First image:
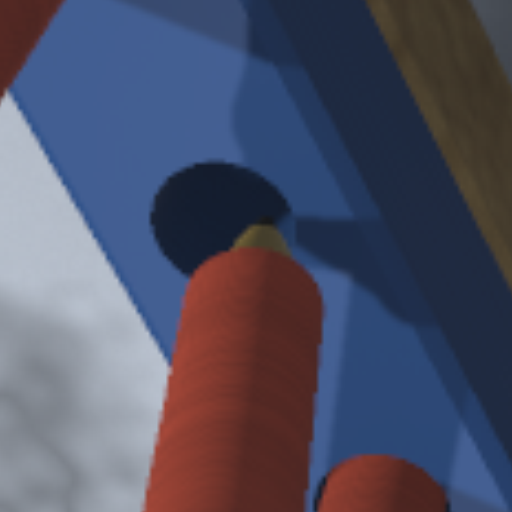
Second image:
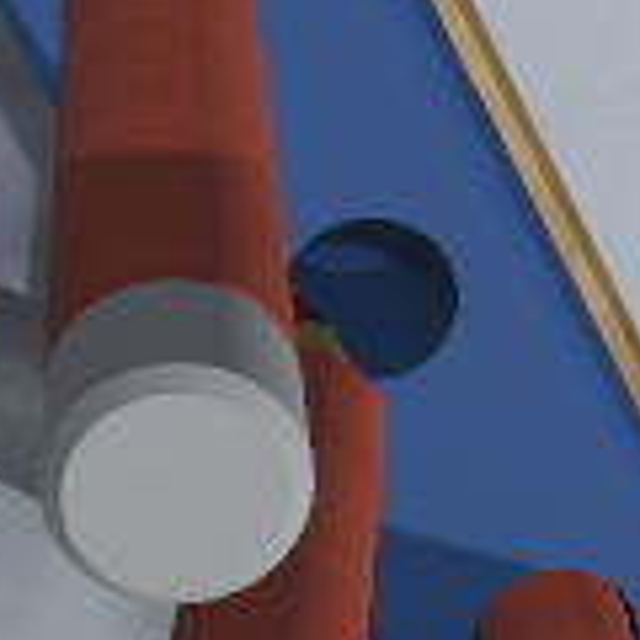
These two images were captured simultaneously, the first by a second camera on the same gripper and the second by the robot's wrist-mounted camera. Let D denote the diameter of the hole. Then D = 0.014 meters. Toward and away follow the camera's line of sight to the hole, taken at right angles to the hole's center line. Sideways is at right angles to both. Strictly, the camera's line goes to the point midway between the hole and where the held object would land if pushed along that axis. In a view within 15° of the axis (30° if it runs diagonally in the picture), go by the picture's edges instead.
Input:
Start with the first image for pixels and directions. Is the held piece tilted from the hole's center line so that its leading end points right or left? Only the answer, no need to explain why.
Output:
left
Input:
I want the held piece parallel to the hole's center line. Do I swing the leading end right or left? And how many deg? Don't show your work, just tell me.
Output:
6 deg right
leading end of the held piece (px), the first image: [266, 221]
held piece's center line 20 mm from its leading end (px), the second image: [296, 449]
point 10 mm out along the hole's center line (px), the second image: [379, 357]
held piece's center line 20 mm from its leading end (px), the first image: [250, 331]
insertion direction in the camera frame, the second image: [-0.13, -0.42, 0.90]
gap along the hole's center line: 0.2 mm
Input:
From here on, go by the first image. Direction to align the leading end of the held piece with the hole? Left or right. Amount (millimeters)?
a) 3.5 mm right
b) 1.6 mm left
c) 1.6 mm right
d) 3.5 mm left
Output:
d
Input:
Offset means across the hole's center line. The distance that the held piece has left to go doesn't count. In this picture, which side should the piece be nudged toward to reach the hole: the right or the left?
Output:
It should be nudged toward the left.
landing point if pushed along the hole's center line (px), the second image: [315, 316]
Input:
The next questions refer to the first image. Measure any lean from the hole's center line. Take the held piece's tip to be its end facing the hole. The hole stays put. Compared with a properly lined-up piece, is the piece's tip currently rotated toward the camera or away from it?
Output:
The tip is rotated 5° away from the camera.
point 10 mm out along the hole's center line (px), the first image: [199, 282]
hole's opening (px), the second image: [369, 301]
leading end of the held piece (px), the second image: [315, 317]
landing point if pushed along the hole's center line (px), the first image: [266, 219]
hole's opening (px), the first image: [223, 226]
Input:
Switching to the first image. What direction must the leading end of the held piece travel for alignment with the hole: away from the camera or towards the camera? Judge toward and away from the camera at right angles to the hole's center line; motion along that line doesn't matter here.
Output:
away
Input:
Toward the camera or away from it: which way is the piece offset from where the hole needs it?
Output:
Toward
